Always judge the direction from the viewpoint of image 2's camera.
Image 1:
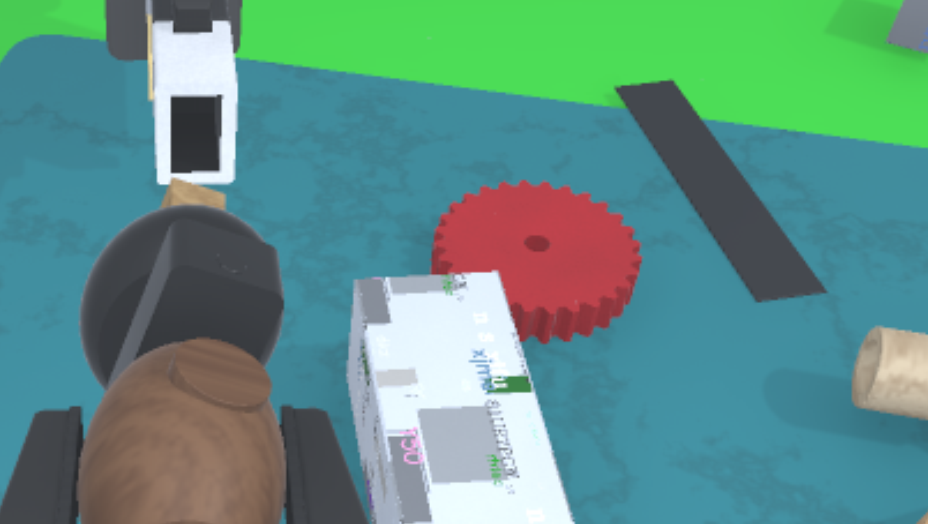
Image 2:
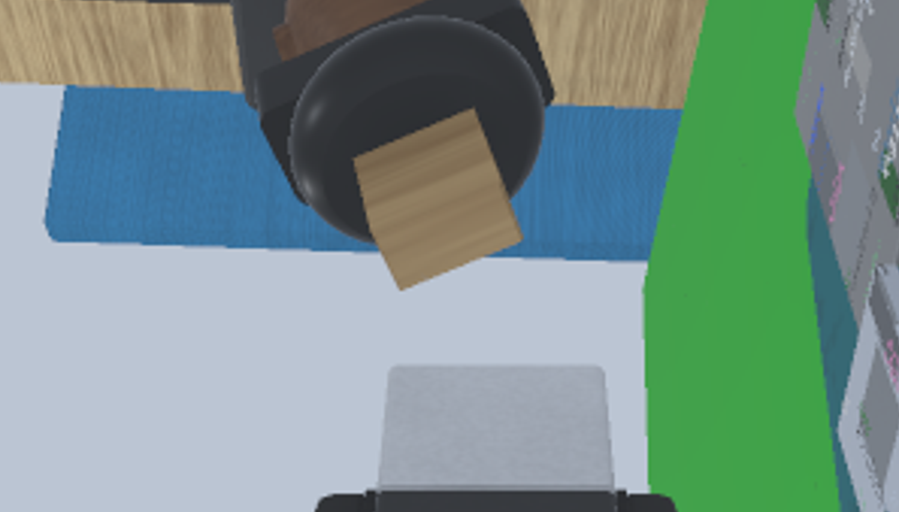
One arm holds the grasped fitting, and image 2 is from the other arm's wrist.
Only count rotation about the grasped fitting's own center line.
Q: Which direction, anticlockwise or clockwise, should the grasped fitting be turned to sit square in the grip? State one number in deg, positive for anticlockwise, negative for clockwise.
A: -20
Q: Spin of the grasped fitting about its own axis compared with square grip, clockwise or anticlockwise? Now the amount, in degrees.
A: anticlockwise, 20 deg
